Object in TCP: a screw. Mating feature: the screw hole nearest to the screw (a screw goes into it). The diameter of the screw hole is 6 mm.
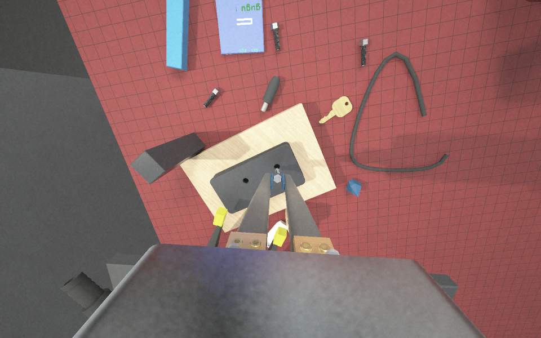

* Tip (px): (277, 170)
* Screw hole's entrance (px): (277, 167)
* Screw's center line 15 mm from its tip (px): (277, 175)
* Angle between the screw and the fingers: 0°
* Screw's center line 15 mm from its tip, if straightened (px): (277, 175)
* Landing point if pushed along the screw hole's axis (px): (277, 168)
